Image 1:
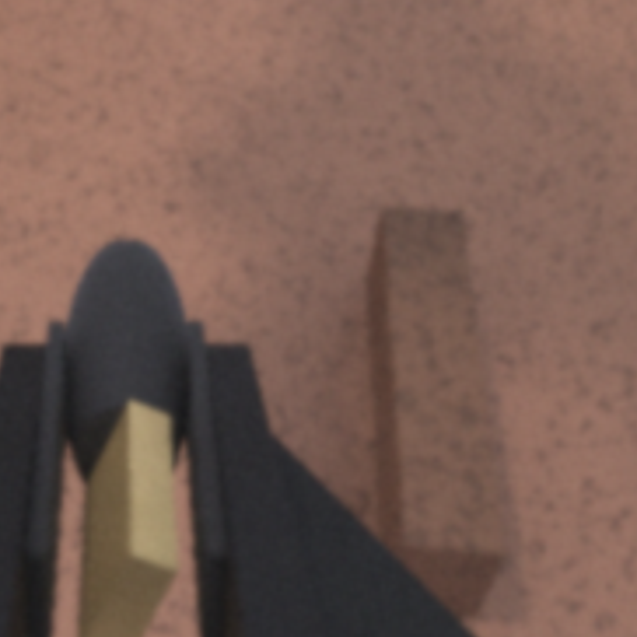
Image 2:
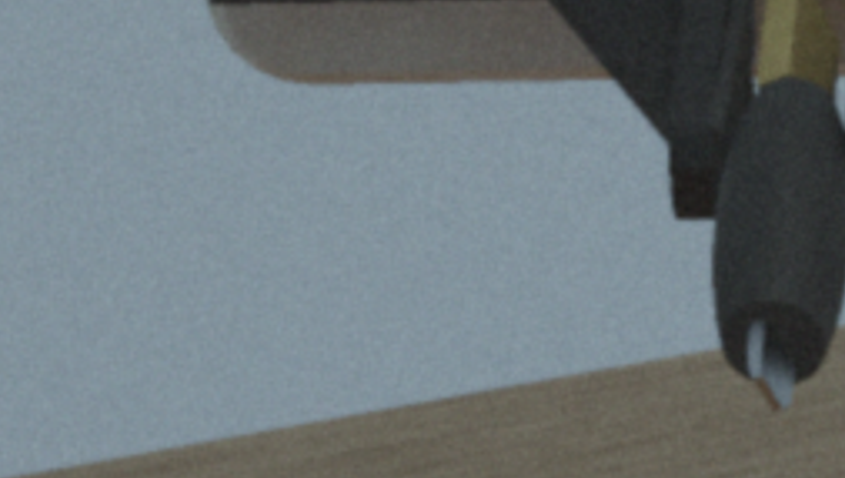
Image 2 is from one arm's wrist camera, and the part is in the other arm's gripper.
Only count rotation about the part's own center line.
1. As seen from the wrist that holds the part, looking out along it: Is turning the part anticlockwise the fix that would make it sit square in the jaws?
yes

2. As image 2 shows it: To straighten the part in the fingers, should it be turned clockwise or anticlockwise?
clockwise
